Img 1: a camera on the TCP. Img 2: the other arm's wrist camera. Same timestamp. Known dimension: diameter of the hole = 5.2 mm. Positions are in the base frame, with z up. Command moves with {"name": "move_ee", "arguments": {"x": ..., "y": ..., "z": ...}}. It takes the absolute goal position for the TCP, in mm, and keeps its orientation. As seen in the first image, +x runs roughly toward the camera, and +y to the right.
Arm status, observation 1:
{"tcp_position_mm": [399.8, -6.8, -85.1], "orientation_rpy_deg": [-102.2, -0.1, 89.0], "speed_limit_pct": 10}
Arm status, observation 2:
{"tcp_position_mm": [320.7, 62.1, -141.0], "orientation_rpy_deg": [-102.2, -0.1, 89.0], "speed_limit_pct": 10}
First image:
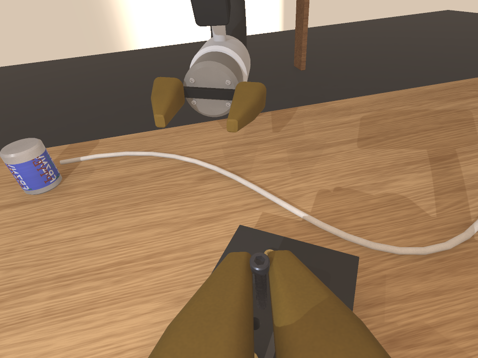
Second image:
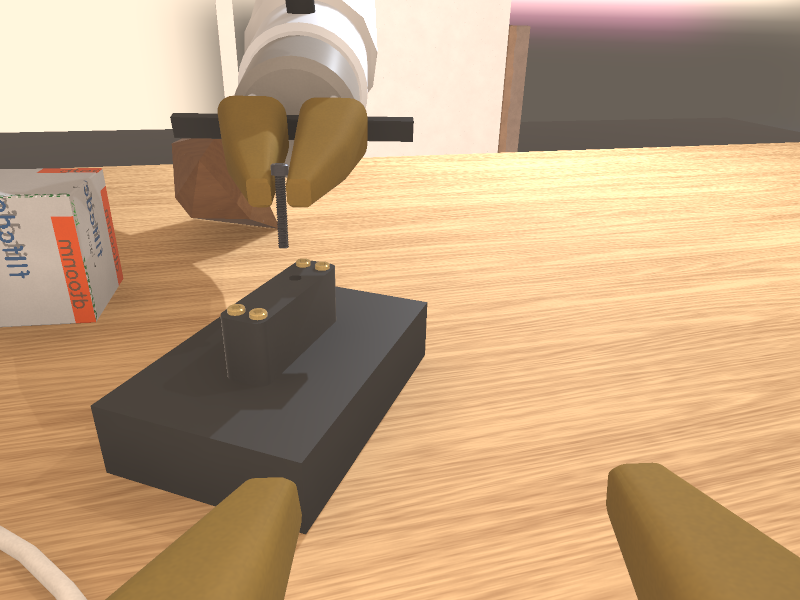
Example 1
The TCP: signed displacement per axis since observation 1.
[-79.1, 68.9, -55.9]

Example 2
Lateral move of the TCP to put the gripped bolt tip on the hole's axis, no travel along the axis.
{"name": "move_ee", "arguments": {"x": 321.4, "y": 58.6, "z": -141.0}}

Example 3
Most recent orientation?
[-102.2, -0.1, 89.0]
